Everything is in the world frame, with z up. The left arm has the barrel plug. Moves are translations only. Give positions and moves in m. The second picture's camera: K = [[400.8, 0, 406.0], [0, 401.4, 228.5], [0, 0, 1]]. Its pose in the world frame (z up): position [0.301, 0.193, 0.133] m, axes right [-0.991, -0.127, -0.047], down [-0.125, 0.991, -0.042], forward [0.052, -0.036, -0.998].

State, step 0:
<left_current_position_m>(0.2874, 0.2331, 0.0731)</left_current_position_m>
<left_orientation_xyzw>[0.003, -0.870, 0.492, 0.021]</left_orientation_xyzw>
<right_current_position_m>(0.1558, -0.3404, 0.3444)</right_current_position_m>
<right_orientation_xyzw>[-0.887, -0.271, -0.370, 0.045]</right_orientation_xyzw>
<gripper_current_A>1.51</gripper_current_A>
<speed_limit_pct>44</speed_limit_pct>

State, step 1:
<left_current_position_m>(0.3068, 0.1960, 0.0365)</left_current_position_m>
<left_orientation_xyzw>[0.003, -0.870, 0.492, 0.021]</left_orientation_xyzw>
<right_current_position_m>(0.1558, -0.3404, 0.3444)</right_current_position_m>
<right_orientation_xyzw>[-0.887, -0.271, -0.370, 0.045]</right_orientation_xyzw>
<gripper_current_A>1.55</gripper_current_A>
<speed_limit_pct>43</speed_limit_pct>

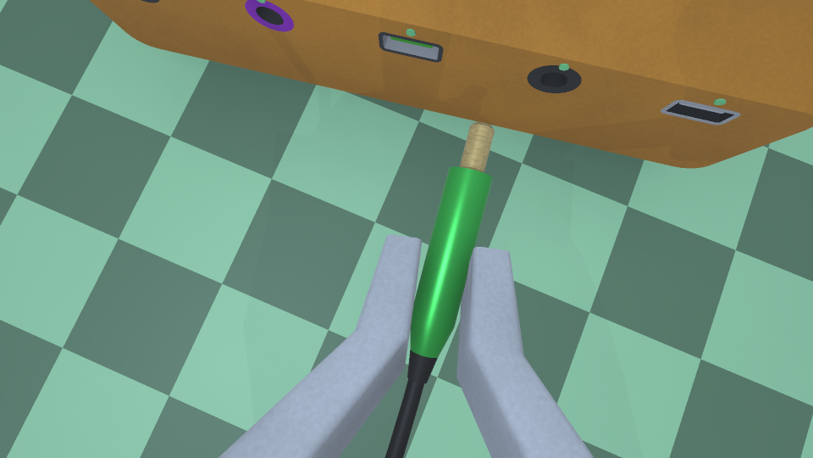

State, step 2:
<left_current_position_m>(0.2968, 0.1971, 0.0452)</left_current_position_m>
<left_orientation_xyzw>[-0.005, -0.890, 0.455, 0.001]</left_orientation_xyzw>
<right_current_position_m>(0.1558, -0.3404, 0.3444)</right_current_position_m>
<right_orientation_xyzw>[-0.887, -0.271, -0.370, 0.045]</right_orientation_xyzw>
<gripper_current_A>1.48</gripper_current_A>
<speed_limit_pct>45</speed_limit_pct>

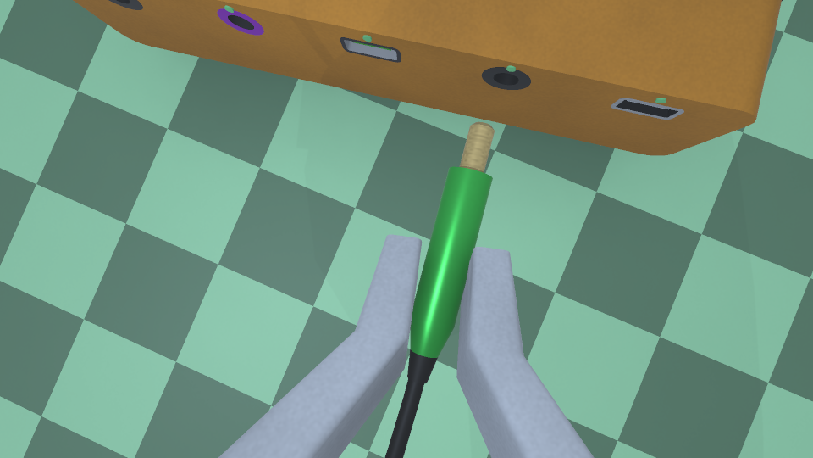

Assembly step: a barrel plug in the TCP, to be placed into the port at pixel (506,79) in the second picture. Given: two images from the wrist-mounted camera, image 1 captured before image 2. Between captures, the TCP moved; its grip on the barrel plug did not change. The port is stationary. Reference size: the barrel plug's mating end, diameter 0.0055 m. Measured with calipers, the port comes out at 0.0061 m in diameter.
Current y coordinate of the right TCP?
-0.3404
